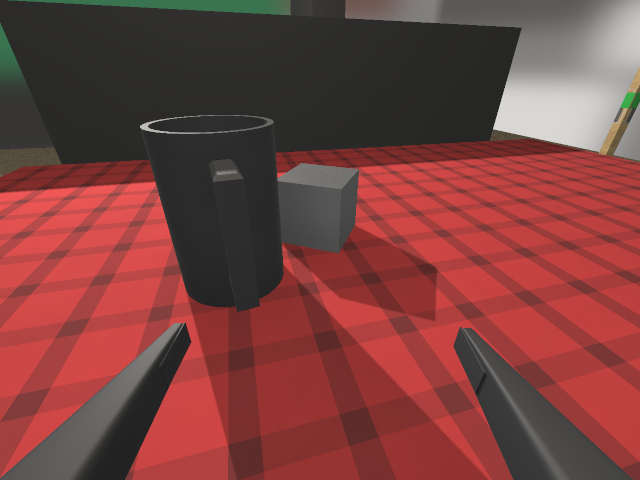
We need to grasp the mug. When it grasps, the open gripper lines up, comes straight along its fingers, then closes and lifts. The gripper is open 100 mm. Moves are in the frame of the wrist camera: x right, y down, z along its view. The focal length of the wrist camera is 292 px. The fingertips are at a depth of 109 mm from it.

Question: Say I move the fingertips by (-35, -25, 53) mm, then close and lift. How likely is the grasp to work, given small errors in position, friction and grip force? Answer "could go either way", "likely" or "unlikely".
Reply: likely

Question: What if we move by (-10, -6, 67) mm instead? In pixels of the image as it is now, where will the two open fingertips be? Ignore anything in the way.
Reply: (221, 286) and (387, 289)

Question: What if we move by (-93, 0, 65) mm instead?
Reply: (81, 297) and (248, 300)

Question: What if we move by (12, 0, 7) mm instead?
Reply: (227, 326) and (478, 330)

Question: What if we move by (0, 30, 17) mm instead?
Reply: (206, 389) and (438, 393)

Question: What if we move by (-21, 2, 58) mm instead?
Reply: (197, 303) and (372, 306)

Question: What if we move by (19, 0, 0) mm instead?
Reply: (238, 332) and (506, 336)

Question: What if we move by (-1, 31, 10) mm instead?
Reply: (197, 401) and (443, 405)
